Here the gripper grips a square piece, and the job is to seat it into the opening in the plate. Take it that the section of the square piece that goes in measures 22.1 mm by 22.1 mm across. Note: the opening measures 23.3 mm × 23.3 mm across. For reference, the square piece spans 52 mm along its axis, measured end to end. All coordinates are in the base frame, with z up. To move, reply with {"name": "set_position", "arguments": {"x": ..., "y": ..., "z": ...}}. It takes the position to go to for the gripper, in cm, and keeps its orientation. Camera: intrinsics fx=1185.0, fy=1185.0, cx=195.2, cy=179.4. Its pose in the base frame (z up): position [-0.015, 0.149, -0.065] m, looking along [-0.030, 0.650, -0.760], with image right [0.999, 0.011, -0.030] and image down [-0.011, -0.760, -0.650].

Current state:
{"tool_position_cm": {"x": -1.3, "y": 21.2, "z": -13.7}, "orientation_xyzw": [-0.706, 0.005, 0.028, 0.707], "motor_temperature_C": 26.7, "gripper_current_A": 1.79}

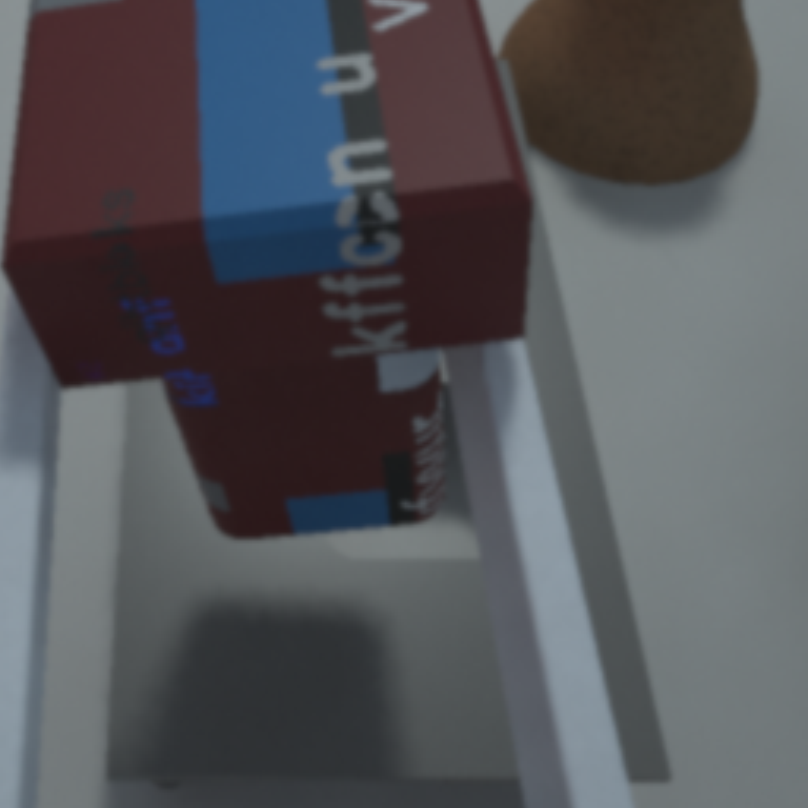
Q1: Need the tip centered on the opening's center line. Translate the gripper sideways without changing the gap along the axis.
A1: {"name": "set_position", "arguments": {"x": 0.1, "y": 22.2, "z": -13.7}}

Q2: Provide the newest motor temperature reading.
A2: 26.7 C
